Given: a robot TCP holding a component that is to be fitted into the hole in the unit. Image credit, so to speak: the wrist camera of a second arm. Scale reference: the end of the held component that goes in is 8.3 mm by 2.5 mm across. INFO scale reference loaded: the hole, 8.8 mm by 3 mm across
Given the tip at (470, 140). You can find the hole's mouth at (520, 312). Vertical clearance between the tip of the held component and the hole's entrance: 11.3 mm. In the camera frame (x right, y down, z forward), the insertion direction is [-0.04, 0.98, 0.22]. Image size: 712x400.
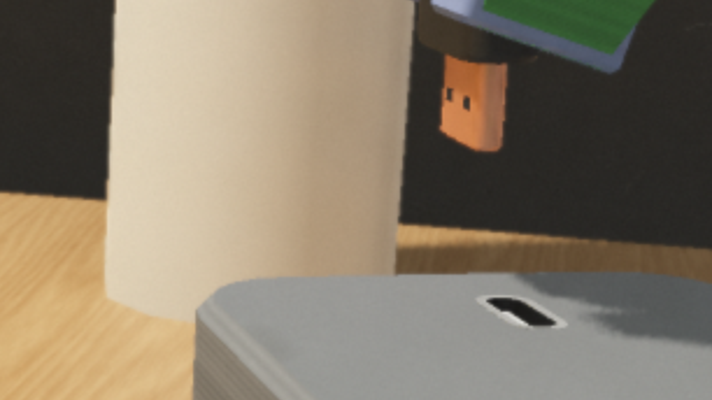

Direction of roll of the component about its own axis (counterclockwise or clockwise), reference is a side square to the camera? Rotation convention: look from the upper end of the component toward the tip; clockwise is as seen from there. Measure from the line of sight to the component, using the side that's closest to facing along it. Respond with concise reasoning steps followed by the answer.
Across its tip, its midline runs from (455, 141) to (485, 140)
Square to the camera, that would run from (454, 139) to (486, 141)
So it's rolled about 22° counterclockwise
=> Counterclockwise
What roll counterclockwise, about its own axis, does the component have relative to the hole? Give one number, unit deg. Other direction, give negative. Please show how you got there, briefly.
Across its tip, its midline runs from (455, 141) to (485, 140)
Matched to the hole, that would run from (455, 141) to (485, 140)
So it's rolled about 0°
=> 0
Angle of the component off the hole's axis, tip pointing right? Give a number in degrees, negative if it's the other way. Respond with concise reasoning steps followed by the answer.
Tip at (470, 140)
10 mm back along its center line: (479, 12)
If it were straight, that would be at (479, 12)
The difference has a component of 0.8 px left
At about 13.19 px/mm, that's 0.8 / 13.19 = 0.1 mm
Its upper end leans asin(0.1 / 10) = 1° that way, so its tip points right
=> 1
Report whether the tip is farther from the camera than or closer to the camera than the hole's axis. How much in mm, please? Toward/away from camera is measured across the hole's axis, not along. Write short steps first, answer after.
Tip at (470, 140), hole at (520, 312)
Gap along the axis ≈ 11.3 mm
Pushed straight in, it lands at (460, 281)
Its miss has a component of 26.1 px farther from the camera
Scale that way ≈ 3.03 px/mm
Offset = 26.1 / 3.03 = 8.6 mm
=> 8.6 mm farther
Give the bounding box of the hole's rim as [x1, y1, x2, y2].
[486, 298, 556, 327]
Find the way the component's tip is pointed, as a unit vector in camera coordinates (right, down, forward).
[-0.03, 0.97, 0.24]
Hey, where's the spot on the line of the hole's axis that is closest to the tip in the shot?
(532, 164)
